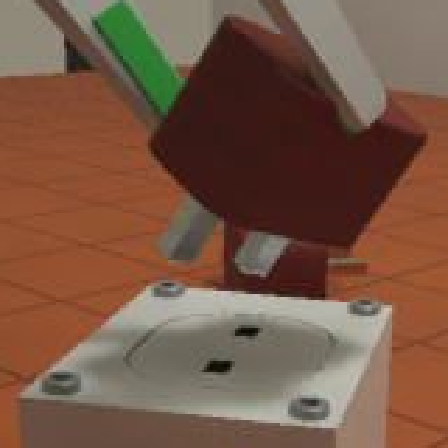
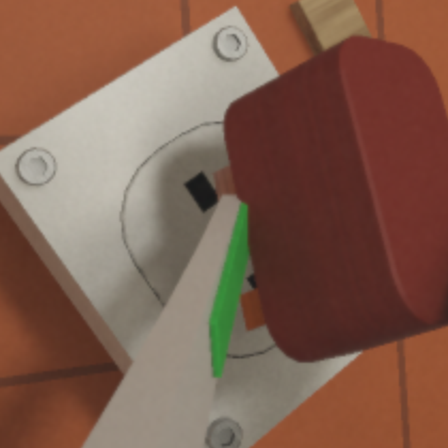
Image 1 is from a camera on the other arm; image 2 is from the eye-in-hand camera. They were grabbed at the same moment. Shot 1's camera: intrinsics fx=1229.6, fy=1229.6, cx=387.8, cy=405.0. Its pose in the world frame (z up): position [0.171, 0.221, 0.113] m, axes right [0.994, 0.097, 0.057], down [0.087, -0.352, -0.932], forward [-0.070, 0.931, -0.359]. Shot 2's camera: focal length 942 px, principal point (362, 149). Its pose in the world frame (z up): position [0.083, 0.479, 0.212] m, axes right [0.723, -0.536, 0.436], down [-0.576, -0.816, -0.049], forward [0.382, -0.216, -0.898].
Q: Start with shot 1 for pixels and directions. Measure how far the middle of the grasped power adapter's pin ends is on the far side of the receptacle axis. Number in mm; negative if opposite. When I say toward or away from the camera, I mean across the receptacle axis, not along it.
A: 3
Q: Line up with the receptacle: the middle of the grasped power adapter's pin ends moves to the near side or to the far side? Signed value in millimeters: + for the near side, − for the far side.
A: 3
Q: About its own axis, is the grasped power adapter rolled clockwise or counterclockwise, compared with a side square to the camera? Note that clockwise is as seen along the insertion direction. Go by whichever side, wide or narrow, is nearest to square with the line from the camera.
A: Clockwise
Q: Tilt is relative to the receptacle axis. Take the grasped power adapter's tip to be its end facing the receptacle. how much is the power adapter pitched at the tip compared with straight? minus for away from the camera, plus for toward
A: -8°
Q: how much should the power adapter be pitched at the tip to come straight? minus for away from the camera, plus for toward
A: +8°
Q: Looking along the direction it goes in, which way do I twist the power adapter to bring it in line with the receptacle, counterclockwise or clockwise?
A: Twist it 30° counterclockwise.
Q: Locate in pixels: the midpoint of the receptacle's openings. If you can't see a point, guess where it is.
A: (233, 348)
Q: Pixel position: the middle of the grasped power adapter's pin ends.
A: (211, 263)
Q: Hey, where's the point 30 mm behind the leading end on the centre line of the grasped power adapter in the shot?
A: (299, 131)
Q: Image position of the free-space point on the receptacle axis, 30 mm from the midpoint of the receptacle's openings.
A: (235, 191)
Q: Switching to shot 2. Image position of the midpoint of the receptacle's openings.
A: (234, 239)
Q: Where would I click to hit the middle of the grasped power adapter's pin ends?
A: (235, 251)
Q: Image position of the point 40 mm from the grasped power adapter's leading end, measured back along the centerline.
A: (414, 176)
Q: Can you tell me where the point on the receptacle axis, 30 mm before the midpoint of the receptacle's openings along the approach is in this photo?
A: (291, 246)
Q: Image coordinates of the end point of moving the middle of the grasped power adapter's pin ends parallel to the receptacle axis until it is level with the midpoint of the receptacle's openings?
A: (209, 247)
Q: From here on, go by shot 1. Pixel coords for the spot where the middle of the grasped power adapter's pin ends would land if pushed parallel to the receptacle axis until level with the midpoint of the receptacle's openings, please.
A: (211, 343)
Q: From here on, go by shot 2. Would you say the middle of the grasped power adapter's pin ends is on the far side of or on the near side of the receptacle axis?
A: Near side
